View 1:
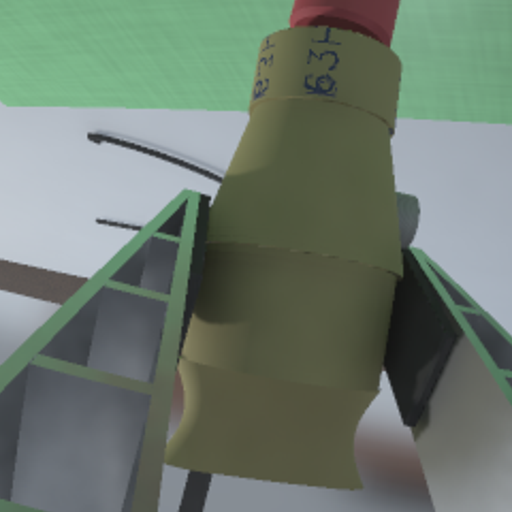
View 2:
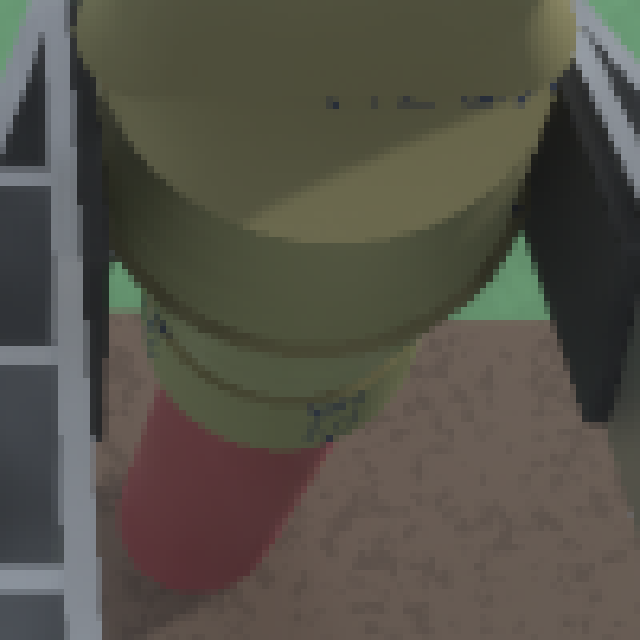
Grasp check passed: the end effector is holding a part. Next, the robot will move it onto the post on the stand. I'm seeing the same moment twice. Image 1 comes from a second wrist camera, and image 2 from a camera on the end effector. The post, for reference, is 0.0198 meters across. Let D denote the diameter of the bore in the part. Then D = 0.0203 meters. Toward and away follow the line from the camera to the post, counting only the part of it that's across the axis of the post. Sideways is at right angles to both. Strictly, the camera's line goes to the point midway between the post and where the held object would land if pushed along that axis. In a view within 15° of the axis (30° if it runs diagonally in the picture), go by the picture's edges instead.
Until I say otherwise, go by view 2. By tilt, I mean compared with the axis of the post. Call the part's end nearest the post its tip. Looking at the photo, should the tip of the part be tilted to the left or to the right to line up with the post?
To the left.
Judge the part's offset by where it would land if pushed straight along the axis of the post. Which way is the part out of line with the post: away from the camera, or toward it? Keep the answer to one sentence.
It is out of line away from the camera.
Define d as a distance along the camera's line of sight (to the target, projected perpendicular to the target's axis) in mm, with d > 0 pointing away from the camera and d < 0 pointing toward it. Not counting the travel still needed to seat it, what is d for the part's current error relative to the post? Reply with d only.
1.9
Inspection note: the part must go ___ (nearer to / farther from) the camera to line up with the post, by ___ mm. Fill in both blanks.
Nearer to, 1.9 mm
